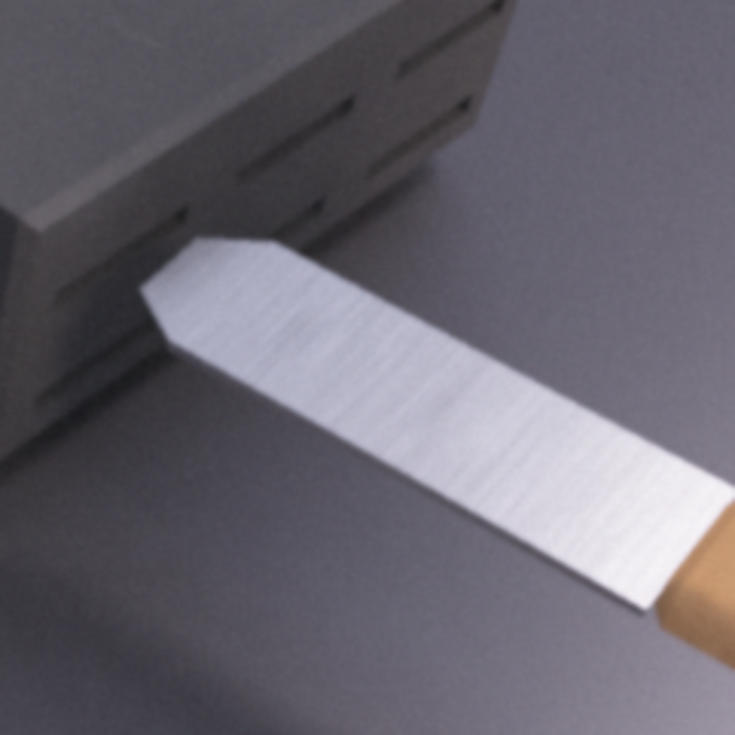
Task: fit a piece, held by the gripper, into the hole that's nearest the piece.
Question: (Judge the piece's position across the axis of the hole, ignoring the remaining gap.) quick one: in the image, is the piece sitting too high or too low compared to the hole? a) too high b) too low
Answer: a

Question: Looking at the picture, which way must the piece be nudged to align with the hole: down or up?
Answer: Down

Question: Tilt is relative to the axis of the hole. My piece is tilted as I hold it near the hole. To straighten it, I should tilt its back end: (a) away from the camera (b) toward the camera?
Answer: b

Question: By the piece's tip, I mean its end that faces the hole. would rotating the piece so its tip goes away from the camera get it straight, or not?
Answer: yes

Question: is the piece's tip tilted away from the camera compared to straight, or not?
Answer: no

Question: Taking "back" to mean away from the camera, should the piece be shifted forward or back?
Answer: back

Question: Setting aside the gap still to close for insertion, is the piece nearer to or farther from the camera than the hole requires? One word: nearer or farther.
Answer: nearer

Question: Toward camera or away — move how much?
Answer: 2.4 mm away from the camera.

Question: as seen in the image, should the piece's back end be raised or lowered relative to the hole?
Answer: it should be lowered.

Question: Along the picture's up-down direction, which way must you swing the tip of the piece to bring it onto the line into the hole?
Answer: Upward
